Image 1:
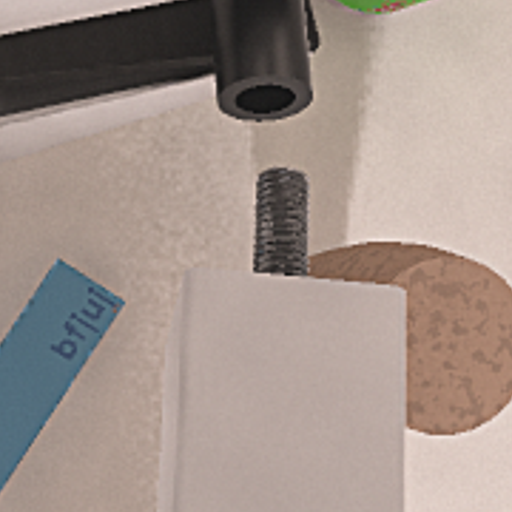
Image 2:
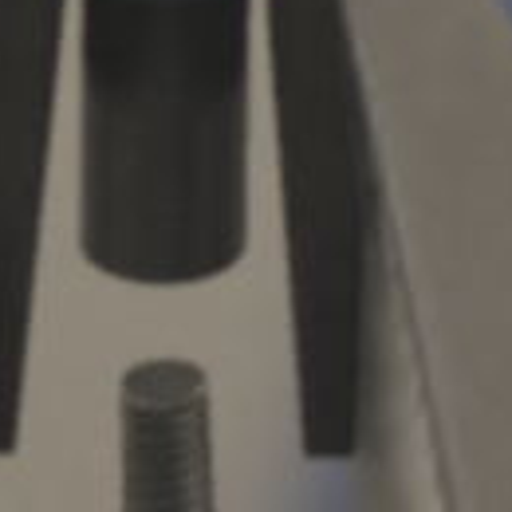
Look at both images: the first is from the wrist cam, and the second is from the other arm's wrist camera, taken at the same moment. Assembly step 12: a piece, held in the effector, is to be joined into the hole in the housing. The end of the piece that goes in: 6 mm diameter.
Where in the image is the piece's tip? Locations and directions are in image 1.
[283, 178]
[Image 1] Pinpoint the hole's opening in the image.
[265, 99]
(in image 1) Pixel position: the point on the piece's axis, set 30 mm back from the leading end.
[276, 442]
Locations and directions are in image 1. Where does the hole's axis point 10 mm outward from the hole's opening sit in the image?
[272, 180]
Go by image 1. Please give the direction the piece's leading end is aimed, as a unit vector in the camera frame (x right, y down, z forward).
[0.02, -0.90, 0.44]
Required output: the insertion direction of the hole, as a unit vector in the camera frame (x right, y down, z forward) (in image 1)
[-0.08, -0.93, 0.36]
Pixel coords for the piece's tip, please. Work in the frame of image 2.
[163, 379]
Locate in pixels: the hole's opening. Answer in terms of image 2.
[162, 238]
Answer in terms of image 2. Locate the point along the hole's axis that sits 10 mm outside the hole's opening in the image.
[160, 393]
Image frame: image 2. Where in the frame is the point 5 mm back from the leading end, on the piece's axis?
[167, 460]
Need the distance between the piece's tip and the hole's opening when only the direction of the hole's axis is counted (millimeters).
10 mm
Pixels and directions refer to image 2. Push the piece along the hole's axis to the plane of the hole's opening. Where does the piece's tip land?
[165, 228]
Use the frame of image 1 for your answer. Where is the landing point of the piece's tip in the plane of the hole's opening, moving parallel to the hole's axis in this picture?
[276, 98]
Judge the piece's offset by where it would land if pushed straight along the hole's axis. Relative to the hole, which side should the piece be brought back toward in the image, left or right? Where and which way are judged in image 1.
Left
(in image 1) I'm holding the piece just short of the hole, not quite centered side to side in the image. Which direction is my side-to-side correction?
Leftward.
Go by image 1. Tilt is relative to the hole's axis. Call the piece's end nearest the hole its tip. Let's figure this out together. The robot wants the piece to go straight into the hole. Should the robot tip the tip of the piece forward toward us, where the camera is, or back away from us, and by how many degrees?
Forward toward us, 5 degrees.
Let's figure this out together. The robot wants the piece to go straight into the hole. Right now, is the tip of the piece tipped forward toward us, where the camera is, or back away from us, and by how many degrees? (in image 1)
Back away from us, 5 degrees.
